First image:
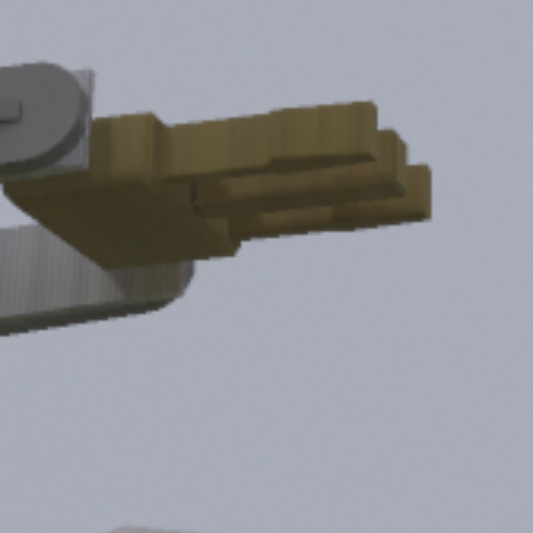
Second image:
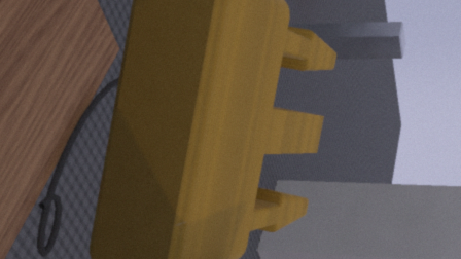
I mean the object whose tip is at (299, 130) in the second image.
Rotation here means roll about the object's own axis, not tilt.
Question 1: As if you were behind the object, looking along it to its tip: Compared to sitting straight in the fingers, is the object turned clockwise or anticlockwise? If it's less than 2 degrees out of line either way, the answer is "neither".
clockwise
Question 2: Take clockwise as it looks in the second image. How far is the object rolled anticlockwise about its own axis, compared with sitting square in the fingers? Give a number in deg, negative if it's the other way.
-10.1
